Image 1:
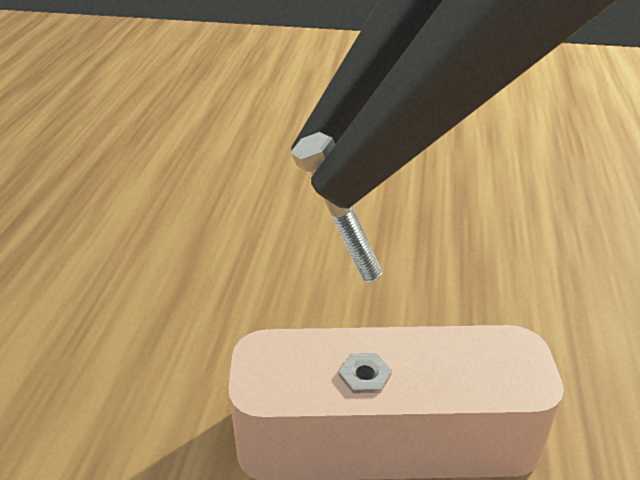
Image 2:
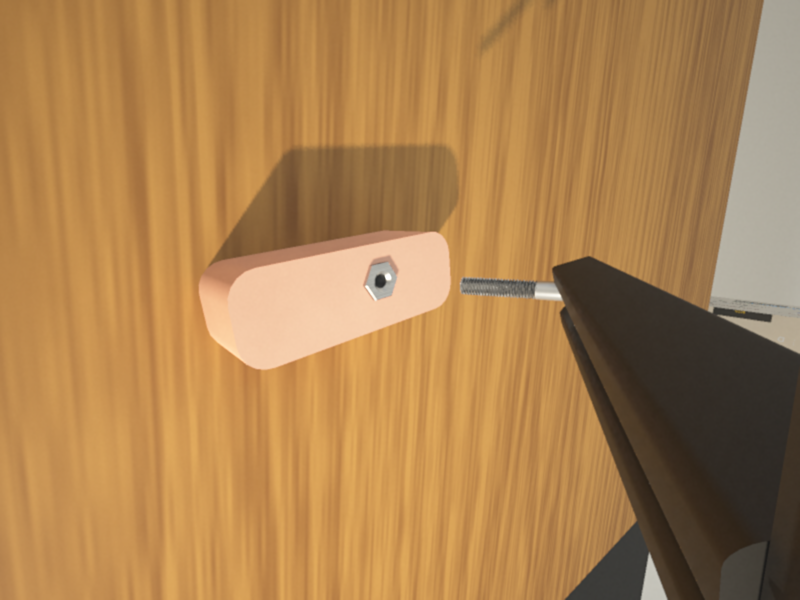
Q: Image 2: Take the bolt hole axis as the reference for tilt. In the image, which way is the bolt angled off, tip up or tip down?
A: Tip down
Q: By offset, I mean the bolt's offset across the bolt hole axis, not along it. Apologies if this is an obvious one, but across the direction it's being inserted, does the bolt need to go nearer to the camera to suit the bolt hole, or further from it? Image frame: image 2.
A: further
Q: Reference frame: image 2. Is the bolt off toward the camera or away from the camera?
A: toward the camera
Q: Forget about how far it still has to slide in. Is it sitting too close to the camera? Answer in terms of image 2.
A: Yes
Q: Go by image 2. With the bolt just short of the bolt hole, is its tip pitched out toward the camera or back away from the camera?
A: Out toward the camera
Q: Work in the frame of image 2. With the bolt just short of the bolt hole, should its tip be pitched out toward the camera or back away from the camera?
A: Back away from the camera
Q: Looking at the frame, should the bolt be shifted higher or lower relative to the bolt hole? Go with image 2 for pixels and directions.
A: Lower
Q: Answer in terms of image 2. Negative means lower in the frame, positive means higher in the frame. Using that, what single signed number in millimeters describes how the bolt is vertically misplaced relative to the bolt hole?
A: +3.6 mm
